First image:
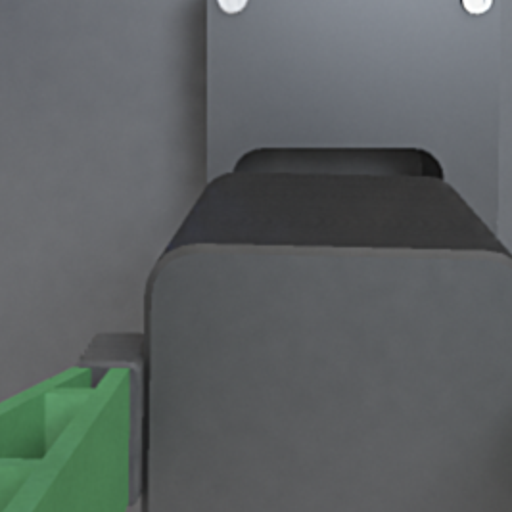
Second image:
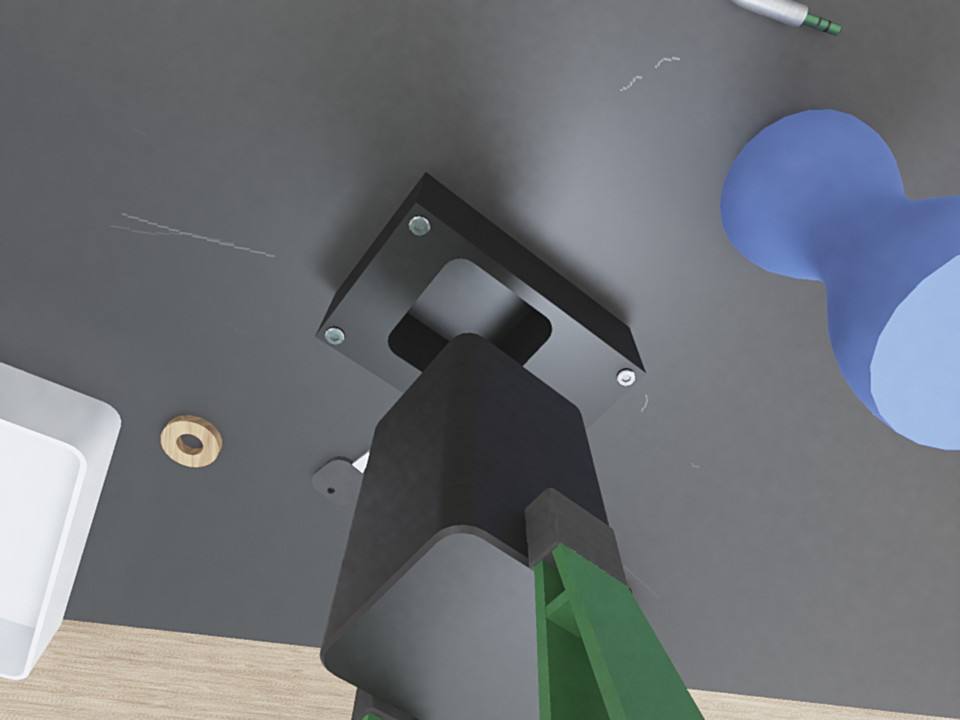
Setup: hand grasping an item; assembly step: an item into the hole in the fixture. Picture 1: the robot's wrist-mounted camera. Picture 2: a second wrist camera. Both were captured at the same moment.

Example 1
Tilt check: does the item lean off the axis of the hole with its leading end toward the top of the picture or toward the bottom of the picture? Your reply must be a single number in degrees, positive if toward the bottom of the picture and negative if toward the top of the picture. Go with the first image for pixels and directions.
-1.1
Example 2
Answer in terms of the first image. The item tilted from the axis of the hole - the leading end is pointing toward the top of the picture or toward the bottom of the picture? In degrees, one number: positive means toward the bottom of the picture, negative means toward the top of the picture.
-1.1
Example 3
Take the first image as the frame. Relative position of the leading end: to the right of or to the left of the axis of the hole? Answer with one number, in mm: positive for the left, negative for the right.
6.2
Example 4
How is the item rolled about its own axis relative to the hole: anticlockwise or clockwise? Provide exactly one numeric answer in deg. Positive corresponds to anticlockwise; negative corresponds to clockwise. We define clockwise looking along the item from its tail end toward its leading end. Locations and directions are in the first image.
-1.2
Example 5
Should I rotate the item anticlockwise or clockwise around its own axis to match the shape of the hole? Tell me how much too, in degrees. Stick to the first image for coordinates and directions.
1.2° anticlockwise
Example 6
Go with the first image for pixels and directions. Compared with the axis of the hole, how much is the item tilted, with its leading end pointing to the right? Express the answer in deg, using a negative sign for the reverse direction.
3.2
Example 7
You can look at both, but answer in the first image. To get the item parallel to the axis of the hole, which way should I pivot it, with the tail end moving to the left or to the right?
Right
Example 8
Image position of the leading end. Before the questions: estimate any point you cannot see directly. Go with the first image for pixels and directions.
(328, 303)
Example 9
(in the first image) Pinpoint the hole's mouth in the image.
(337, 253)
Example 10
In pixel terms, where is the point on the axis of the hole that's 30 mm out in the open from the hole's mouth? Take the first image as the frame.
(349, 276)
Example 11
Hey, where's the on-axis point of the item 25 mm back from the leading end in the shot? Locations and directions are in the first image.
(330, 336)
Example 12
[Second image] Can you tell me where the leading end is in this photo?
(477, 425)
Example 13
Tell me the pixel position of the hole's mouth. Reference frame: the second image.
(469, 336)
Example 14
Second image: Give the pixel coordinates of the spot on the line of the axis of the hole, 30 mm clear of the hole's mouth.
(466, 379)
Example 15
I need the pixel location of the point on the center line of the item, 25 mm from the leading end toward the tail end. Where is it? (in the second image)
(477, 478)
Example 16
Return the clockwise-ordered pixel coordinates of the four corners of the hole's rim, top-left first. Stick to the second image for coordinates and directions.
(456, 250), (560, 326), (480, 410), (380, 344)
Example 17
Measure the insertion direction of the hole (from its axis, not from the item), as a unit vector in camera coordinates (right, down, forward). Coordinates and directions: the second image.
[0.02, -0.51, 0.86]
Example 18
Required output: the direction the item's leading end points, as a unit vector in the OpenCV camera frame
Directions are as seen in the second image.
[0.00, -0.46, 0.89]
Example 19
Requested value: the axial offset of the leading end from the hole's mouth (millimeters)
61.4
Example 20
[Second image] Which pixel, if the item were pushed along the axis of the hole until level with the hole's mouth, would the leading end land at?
(481, 325)
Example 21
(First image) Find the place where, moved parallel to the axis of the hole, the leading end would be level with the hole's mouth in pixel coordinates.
(309, 250)
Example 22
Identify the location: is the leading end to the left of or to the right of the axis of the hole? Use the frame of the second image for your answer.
Right
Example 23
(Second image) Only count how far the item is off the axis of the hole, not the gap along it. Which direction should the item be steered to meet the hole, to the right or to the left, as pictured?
It should be steered to the left.
